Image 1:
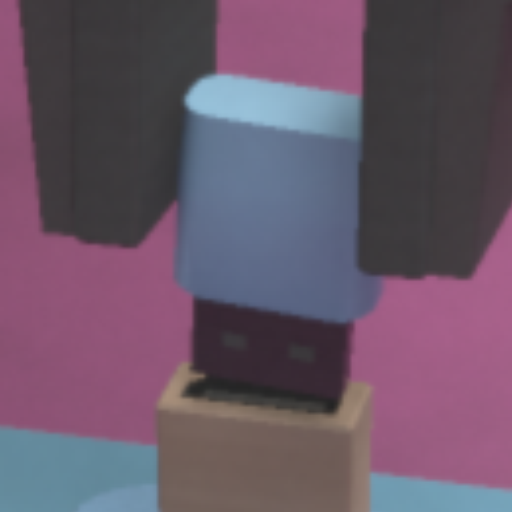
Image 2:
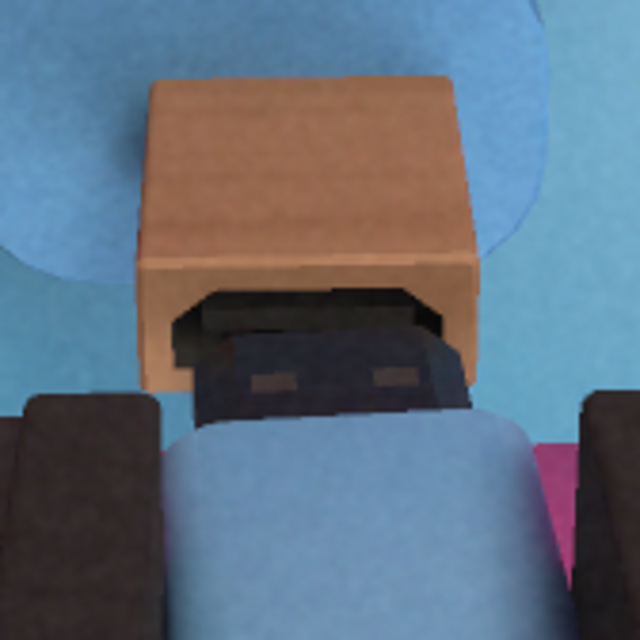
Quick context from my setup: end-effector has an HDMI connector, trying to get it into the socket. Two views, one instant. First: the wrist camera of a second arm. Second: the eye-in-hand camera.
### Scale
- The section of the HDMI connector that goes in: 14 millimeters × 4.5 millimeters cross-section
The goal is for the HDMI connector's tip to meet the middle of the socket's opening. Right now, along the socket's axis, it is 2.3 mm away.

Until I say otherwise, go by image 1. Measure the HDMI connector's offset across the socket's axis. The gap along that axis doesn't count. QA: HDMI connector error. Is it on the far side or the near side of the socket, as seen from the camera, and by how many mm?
Near side, 1 mm
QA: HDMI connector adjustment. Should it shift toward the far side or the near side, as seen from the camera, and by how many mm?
Far side, 1 mm
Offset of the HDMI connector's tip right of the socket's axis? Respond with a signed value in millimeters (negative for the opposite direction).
1
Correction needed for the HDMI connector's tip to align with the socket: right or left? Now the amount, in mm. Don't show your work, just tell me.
left, 1 mm
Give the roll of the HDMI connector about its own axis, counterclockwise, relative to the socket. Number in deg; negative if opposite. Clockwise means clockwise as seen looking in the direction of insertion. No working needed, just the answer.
-0.8
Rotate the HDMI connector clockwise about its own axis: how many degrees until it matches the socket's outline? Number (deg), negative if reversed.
-0.8
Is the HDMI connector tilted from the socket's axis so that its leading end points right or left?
left
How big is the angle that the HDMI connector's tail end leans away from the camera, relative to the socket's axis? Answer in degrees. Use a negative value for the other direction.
-2.2
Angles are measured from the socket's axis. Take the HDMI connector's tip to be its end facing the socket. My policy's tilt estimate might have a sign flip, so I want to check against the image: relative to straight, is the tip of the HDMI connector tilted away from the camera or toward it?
The tip is tilted away from the camera.
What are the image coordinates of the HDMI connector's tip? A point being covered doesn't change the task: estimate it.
x=271, y=375
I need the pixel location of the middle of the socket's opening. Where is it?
x=263, y=393
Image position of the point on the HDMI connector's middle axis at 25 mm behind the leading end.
x=289, y=126
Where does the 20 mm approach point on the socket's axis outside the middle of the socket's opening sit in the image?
x=262, y=193
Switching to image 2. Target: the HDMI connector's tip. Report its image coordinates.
x=325, y=362
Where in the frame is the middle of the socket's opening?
x=308, y=328
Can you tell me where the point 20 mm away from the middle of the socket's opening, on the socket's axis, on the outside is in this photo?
x=317, y=595
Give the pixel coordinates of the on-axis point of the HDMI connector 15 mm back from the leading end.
x=357, y=566
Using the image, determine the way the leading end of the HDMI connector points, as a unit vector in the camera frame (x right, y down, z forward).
[-0.10, -0.39, 0.92]
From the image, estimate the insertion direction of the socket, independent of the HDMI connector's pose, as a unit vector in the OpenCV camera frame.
[-0.03, -0.37, 0.93]
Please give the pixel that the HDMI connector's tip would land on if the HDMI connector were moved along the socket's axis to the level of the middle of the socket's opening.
x=324, y=336
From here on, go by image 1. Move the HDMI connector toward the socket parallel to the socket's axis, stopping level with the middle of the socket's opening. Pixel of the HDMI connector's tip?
x=271, y=397
